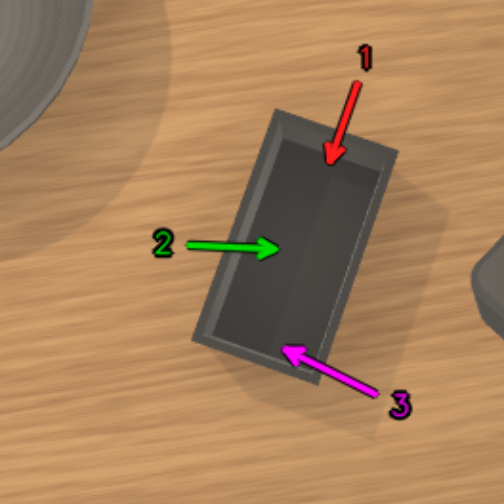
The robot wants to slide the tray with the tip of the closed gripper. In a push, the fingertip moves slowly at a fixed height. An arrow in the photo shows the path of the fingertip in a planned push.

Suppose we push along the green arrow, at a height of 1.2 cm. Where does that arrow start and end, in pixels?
From (189, 245) to (275, 249)

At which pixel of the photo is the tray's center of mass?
(297, 250)

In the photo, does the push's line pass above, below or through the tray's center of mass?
Through it

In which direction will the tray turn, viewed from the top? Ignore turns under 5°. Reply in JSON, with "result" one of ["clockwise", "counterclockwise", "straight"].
{"result": "straight"}
